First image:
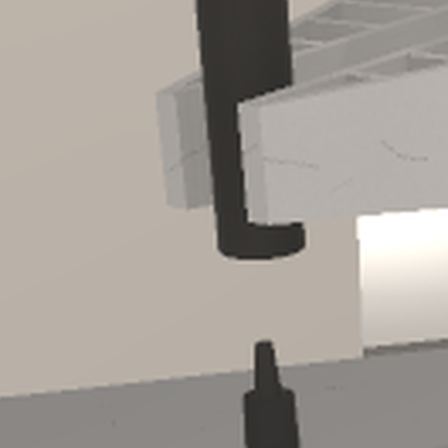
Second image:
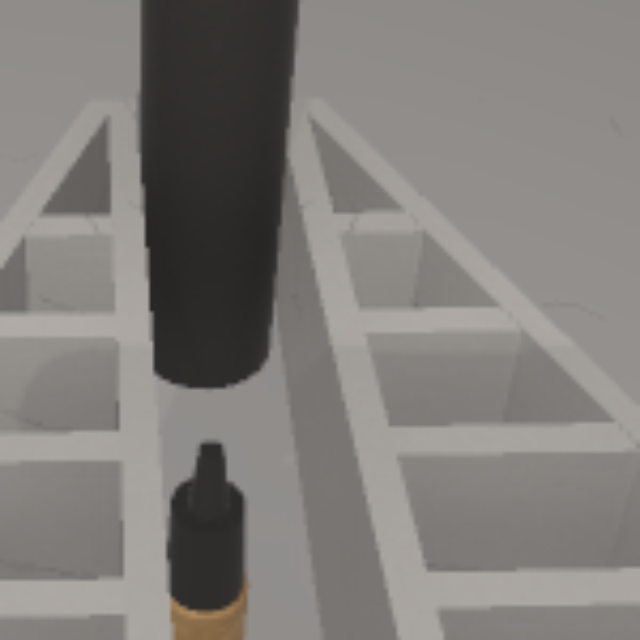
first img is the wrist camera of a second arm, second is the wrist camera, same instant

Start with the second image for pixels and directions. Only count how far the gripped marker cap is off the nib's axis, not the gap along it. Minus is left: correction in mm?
1.4 mm

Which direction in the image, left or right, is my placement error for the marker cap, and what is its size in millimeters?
Left, 1.4 mm
